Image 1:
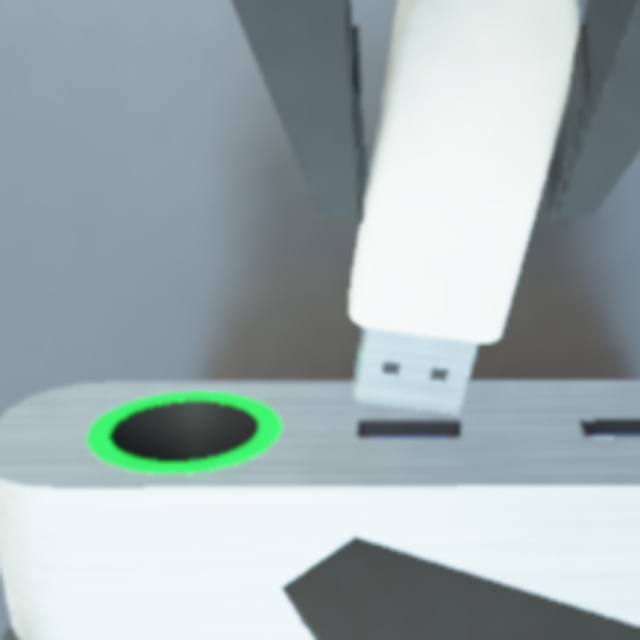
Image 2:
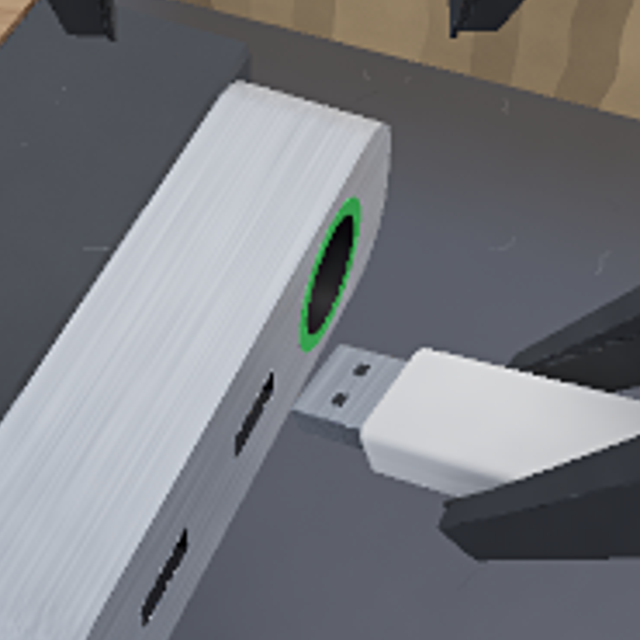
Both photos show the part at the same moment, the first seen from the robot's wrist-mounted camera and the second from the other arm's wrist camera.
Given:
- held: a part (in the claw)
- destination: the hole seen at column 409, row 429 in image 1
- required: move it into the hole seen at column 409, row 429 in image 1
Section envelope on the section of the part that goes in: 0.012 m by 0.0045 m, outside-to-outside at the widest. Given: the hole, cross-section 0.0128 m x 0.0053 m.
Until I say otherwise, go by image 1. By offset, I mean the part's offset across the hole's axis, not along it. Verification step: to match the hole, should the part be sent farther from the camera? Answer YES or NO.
YES

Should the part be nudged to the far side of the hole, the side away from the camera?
Yes
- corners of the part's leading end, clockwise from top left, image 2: (338, 342), (348, 366), (299, 431), (288, 408)
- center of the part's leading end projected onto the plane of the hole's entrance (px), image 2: (254, 364)
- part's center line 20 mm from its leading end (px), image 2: (451, 423)
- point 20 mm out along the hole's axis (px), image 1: (408, 269)
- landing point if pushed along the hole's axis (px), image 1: (407, 469)
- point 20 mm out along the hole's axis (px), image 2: (390, 464)
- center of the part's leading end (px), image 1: (406, 395)
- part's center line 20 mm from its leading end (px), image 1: (438, 250)

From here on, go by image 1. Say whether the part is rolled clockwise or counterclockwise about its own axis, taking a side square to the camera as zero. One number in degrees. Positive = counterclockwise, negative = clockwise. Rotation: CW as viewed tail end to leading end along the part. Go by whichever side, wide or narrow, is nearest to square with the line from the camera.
8
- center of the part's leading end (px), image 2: (319, 387)
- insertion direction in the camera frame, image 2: [-0.91, -0.33, 0.24]
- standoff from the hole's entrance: 9.2 mm

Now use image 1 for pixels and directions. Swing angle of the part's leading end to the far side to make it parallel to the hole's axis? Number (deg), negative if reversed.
-20
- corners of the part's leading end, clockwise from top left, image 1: (354, 374), (458, 388), (459, 416), (353, 402)
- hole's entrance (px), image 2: (254, 415)

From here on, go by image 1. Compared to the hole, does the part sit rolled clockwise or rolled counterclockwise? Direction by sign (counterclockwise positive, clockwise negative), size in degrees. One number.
1

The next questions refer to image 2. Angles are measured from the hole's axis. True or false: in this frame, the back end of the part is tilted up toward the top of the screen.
True
